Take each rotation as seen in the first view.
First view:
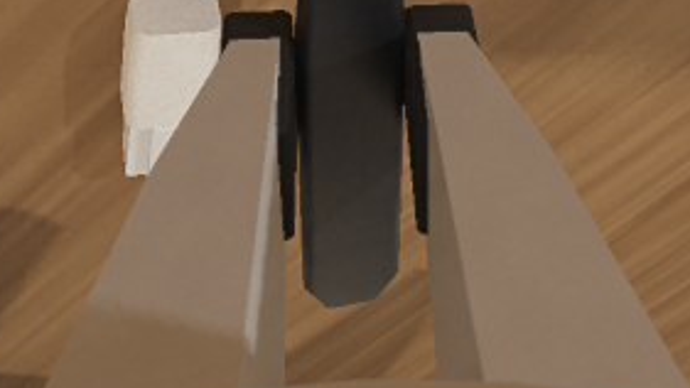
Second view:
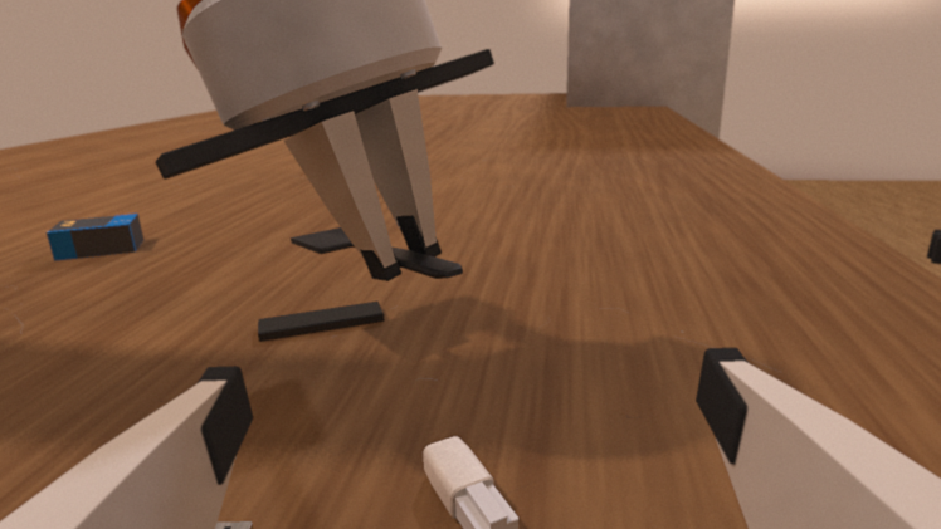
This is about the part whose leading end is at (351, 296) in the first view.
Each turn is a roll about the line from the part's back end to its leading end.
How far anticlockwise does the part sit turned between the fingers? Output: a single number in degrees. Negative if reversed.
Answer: 12
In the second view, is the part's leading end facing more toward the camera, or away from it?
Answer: toward
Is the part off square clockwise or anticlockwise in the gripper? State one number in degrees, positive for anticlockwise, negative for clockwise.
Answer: 12
